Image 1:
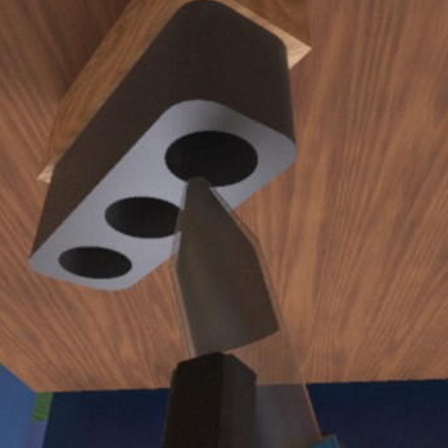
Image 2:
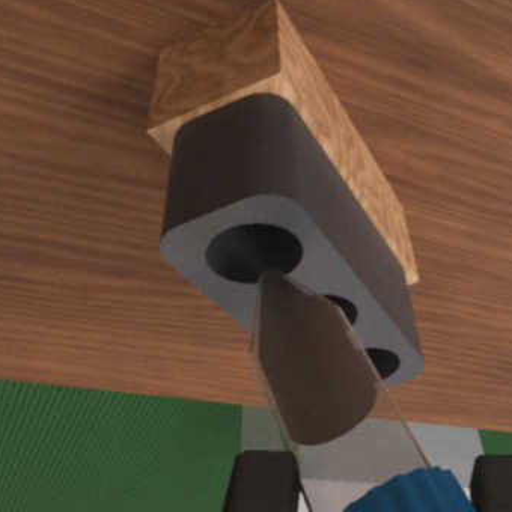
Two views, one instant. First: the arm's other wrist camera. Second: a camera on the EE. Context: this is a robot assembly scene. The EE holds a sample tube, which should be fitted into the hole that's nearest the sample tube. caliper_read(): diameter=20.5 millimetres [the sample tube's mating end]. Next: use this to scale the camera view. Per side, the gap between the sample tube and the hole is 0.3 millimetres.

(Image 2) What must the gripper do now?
Swing the sample tube's back end 17° to the left and 10° away from the viewer, pivoting on its leading end. Move the sample tube 3.2 mm to the left and 5.9 mm toward the viewer. Then slide it straight in.
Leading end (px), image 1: [195, 181]
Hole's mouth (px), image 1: [211, 160]
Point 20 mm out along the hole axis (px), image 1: [208, 239]
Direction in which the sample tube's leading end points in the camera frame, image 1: [-0.29, -0.85, 0.44]
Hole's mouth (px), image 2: [254, 254]
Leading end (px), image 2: [269, 277]
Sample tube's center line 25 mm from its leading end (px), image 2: [310, 363]
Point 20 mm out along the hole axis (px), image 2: [255, 336]
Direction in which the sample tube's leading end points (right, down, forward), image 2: [-0.44, -0.52, 0.73]
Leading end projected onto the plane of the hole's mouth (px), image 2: [269, 270]
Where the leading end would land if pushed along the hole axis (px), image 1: [195, 174]
